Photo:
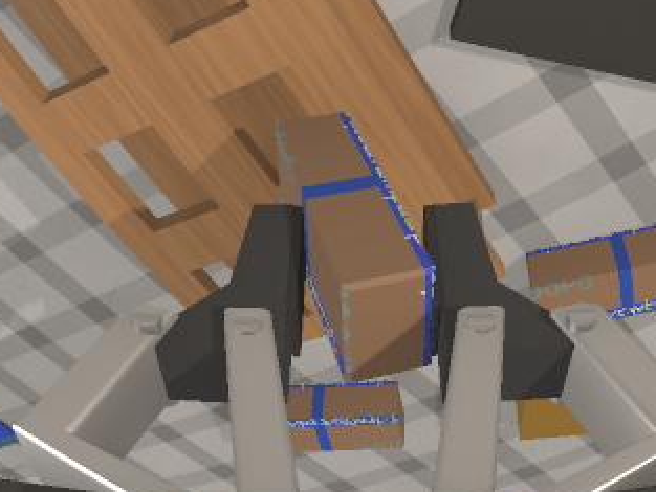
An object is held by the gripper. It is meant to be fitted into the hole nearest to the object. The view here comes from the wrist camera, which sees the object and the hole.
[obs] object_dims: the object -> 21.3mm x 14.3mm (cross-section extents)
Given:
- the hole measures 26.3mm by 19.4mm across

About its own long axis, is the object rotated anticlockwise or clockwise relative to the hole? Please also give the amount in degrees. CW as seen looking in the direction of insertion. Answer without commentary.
clockwise, 28°
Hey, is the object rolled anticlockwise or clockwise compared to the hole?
clockwise
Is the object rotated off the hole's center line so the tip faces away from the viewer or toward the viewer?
away
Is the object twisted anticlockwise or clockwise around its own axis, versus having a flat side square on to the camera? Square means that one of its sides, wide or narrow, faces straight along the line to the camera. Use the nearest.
clockwise
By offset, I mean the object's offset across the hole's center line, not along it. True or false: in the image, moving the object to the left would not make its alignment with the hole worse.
True
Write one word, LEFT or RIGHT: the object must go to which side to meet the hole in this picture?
LEFT
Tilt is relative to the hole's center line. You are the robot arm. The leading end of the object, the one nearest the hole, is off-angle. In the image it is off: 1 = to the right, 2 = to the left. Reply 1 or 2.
2
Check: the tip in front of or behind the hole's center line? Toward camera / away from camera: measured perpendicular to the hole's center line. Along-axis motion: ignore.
behind
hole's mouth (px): (282, 129)
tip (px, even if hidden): (312, 161)
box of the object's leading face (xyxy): [278, 113, 345, 206]
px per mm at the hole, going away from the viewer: 3.8
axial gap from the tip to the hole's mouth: 7 mm
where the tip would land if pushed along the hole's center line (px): (315, 138)
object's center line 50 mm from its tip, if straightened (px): (290, 362)
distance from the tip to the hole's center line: 7 mm
